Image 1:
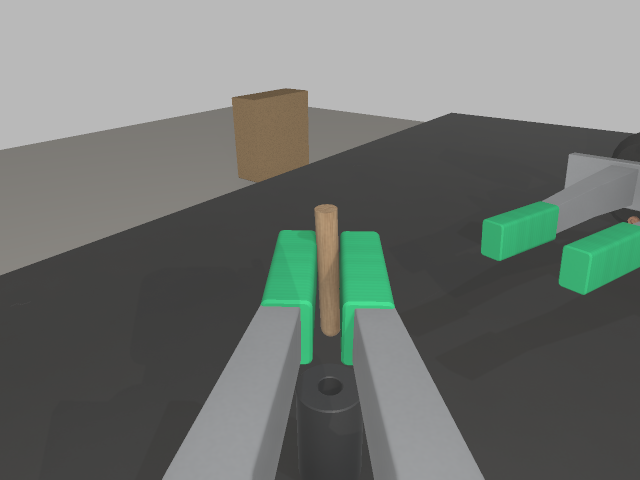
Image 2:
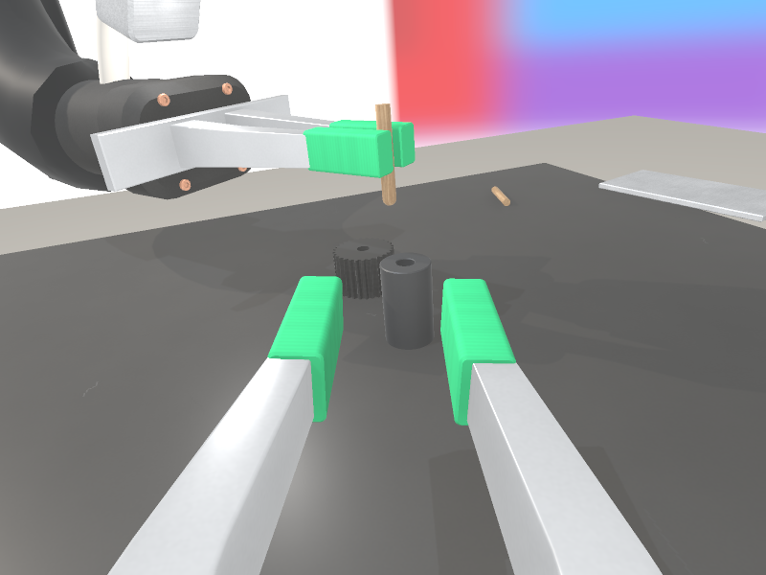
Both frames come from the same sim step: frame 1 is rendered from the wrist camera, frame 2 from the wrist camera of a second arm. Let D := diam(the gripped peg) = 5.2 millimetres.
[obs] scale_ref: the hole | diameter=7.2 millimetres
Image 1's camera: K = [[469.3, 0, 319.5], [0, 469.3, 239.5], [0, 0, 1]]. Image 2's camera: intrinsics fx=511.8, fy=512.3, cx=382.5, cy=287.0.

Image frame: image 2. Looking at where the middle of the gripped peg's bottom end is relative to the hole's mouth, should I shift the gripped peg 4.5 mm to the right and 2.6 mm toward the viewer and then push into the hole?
No. Tilt the gripped peg's top 3° toward the viewer, pivoting on its leading end. Then make that move, and slide it straight in.
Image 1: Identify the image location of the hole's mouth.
(330, 385)
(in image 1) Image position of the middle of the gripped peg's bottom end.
(331, 334)
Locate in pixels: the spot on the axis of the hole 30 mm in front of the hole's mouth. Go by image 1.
(330, 297)
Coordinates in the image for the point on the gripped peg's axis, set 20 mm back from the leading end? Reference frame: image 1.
(328, 267)
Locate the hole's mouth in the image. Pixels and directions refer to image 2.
(405, 262)
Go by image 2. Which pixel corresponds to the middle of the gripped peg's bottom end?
(389, 205)
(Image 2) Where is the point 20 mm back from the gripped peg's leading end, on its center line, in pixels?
(385, 150)
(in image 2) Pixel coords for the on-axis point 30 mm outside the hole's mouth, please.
(400, 185)
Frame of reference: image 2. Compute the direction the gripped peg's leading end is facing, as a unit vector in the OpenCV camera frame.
[0.08, 0.91, 0.40]
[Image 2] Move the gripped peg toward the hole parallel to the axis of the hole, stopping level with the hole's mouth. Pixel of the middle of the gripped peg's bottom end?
(393, 260)
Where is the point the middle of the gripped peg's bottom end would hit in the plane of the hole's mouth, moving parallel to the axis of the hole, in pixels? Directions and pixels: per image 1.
(330, 398)
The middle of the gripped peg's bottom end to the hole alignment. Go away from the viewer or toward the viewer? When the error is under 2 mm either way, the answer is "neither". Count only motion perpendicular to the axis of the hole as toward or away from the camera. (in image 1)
Away
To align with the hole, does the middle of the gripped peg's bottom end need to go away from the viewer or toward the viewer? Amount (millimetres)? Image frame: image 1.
5.2 mm away
